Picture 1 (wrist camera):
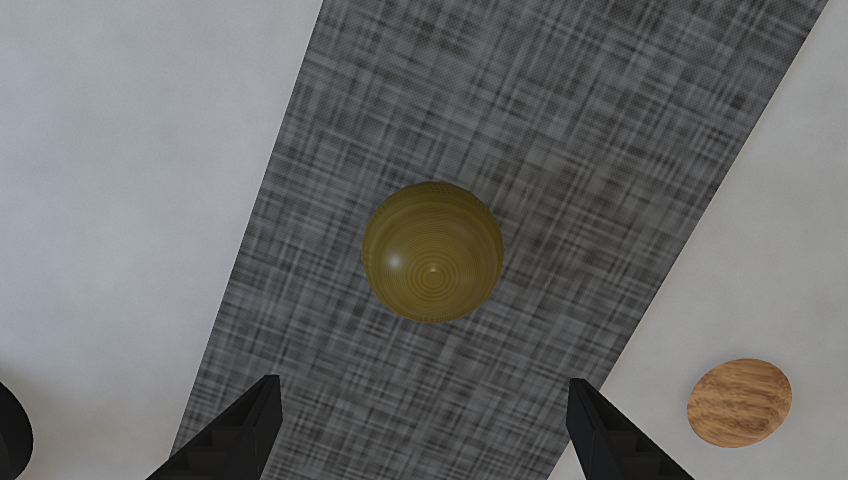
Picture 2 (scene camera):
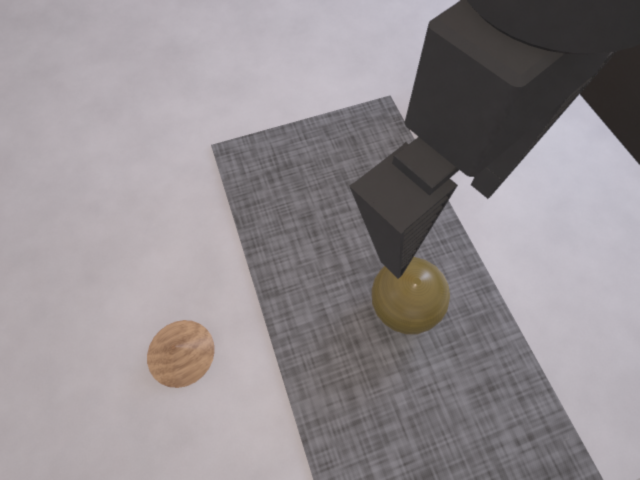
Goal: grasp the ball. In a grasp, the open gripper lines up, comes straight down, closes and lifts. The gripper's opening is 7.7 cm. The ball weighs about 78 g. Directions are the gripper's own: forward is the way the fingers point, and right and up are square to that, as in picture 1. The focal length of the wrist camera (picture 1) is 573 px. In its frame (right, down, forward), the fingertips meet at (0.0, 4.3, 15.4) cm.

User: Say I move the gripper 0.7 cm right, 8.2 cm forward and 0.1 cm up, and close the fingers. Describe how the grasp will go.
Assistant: It slips out of the fingers as they lift.
